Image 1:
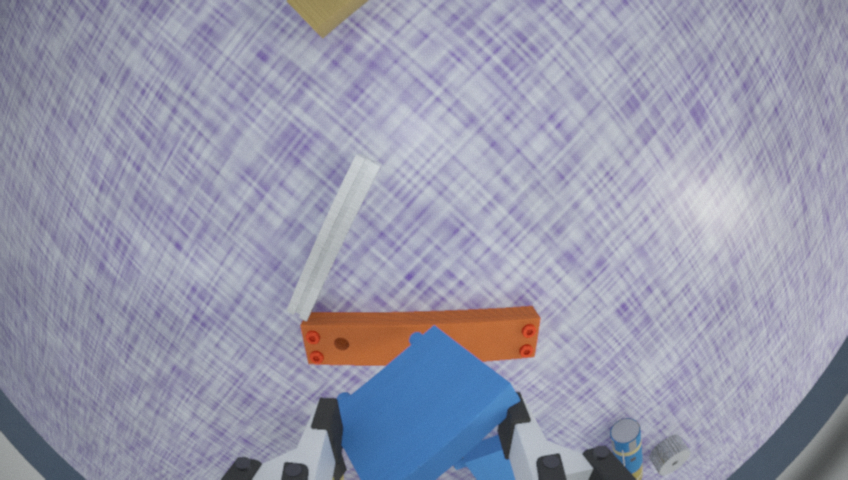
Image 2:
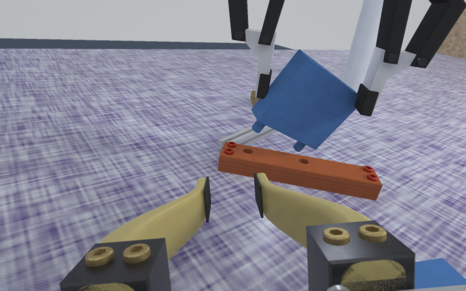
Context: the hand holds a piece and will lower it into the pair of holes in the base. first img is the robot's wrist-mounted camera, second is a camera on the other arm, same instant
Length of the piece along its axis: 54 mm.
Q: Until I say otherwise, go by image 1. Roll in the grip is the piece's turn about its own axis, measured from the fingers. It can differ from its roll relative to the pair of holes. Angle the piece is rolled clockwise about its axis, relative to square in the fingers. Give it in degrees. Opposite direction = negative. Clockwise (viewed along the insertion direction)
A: -29
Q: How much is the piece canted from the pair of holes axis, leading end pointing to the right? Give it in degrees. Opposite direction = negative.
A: -28
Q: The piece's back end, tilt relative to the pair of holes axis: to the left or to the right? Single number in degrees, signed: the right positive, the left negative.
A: 28
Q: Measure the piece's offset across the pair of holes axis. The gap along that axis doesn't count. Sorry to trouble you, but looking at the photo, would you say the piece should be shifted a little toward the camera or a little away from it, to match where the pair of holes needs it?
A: toward
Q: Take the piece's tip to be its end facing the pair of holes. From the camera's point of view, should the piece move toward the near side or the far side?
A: Toward the near side.
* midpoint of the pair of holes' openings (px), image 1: (385, 344)
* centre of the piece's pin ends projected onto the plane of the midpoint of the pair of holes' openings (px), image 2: (273, 157)
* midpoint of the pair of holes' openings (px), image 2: (275, 156)
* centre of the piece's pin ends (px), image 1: (379, 367)
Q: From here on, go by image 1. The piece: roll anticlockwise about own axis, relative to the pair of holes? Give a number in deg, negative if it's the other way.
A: 28
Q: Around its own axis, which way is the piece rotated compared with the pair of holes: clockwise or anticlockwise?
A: anticlockwise
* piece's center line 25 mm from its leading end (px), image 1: (407, 402)
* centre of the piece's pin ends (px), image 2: (276, 140)
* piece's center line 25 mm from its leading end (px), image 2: (301, 112)
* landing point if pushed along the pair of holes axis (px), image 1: (381, 349)
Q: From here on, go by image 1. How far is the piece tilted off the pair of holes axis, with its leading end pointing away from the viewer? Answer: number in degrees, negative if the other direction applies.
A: 7
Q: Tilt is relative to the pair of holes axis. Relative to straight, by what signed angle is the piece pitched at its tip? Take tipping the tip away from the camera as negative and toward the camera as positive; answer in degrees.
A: -7°
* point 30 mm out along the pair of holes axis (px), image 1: (380, 388)
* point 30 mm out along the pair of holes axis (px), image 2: (284, 116)
